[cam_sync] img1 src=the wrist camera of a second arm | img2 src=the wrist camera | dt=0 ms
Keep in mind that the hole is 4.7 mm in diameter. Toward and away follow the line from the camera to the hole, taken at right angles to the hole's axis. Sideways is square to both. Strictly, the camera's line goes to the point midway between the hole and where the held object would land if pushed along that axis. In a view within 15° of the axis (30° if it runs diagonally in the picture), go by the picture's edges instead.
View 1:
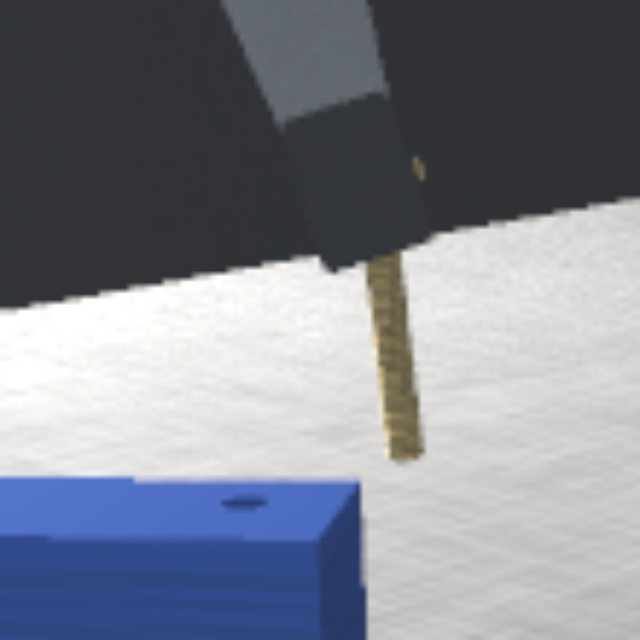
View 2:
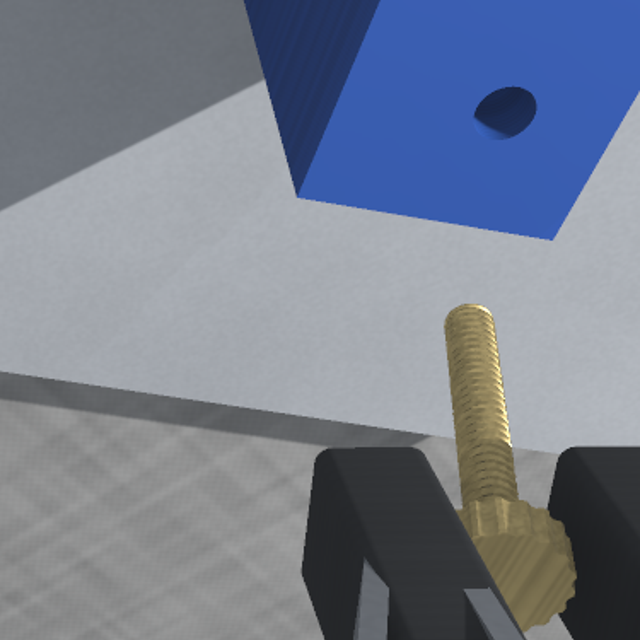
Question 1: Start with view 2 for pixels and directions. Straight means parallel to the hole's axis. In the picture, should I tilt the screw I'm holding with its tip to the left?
Yes

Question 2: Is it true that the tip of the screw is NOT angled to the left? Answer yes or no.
yes

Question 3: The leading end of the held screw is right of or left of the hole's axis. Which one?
Left

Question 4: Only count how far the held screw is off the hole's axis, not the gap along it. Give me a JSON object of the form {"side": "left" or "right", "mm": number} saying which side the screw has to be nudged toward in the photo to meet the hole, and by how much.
{"side": "right", "mm": 8.4}

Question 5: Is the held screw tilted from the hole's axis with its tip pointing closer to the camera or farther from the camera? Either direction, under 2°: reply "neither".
Farther

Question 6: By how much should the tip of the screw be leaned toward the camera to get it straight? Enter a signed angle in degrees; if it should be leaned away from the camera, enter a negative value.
9°

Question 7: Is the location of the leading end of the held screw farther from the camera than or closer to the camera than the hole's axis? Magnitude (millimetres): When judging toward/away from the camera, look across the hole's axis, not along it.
Farther, 14.7 mm
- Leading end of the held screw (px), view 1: [406, 454]
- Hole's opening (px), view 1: [245, 503]
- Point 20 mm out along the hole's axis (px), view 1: [234, 314]
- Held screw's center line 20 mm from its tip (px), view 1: [384, 274]
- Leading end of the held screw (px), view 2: [468, 321]
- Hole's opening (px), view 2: [504, 113]
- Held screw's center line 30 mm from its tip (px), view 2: [498, 571]
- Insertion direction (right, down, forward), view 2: [0.00, -0.71, 0.71]
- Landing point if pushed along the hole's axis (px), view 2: [456, 287]
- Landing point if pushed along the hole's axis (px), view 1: [407, 496]
